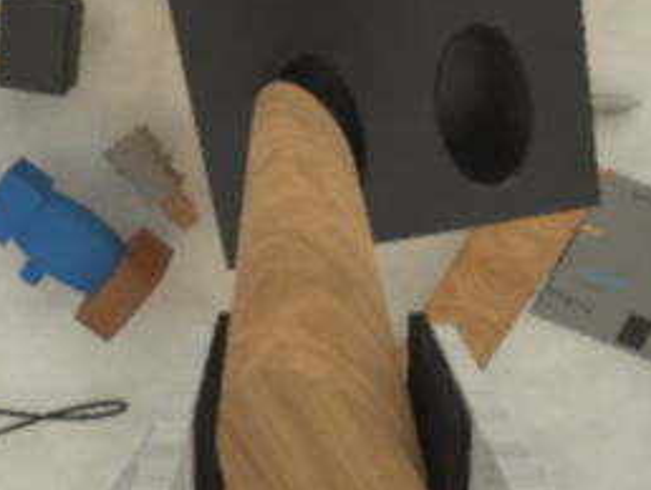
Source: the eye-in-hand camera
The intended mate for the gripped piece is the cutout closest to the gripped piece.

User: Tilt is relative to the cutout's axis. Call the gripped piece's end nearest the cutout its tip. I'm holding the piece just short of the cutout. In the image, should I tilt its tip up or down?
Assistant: Down

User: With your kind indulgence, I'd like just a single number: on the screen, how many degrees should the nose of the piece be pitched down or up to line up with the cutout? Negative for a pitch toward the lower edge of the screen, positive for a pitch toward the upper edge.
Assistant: -2°

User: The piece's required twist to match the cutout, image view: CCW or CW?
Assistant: CW

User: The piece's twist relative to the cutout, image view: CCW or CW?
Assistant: CCW

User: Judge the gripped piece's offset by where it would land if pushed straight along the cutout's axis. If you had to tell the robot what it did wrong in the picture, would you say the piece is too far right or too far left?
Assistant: I'd say it's too far left.

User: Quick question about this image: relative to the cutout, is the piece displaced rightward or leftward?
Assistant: It's displaced leftward.

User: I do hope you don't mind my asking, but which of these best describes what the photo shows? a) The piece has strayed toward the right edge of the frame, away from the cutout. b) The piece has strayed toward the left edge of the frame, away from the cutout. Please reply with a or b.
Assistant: b

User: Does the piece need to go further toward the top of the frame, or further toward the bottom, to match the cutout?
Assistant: Further toward the top

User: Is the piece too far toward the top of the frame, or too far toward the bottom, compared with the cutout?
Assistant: Too far toward the bottom

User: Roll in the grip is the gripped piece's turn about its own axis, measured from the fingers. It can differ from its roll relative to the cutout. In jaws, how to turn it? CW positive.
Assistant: +28°

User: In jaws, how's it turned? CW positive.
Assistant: -28°
